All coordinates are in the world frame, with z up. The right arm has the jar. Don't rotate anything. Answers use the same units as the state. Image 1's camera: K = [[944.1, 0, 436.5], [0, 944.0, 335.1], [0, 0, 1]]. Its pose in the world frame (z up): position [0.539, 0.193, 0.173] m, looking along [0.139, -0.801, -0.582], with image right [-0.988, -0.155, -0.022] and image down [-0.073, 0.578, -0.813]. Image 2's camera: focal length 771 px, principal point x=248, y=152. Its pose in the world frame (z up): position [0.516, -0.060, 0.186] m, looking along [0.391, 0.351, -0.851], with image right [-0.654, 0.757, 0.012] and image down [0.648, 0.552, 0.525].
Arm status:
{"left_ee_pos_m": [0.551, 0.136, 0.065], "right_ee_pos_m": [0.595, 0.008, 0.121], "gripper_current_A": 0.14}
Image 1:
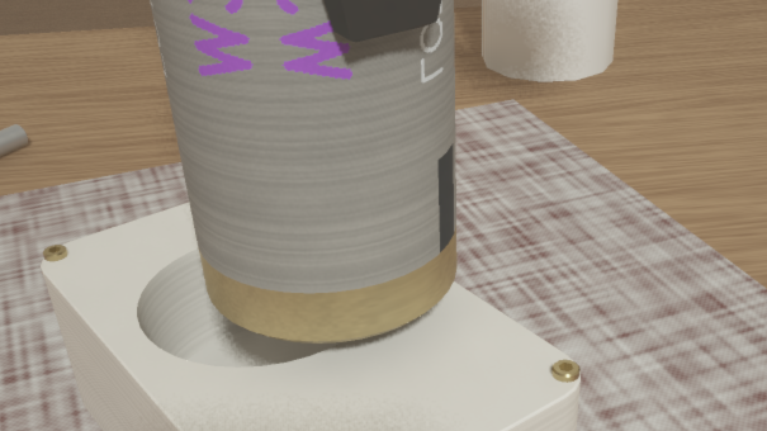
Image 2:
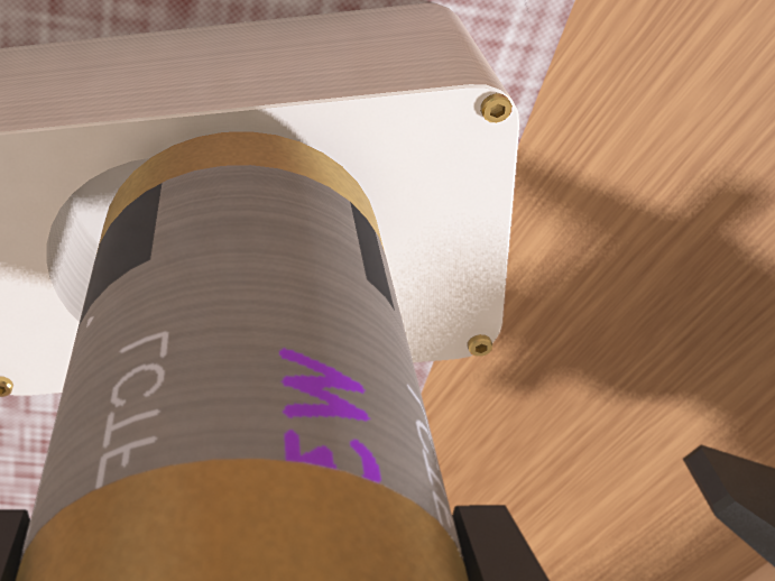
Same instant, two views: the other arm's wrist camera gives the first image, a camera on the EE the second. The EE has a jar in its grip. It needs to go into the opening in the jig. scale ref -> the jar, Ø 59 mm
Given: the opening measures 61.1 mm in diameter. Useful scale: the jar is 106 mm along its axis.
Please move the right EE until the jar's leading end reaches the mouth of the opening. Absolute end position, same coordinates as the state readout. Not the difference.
[0.614, 0.005, 0.113]
